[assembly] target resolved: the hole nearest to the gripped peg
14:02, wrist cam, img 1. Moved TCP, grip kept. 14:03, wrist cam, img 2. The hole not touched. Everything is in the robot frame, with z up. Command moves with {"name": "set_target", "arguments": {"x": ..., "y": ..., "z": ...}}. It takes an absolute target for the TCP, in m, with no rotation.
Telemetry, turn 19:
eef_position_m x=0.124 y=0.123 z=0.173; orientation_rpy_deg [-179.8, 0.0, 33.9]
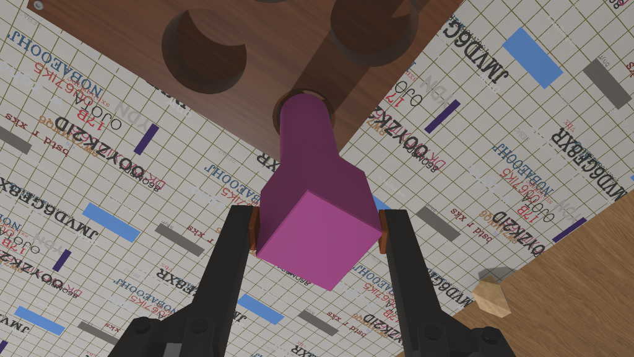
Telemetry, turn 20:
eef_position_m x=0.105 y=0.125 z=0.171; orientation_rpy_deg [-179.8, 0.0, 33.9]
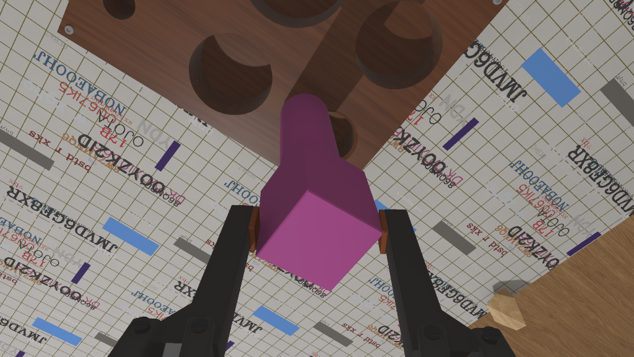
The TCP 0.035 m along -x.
{"name": "set_target", "arguments": {"x": 0.070, "y": 0.125, "z": 0.171}}
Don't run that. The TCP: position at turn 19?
x=0.124 y=0.123 z=0.173
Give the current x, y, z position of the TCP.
x=0.105 y=0.125 z=0.171
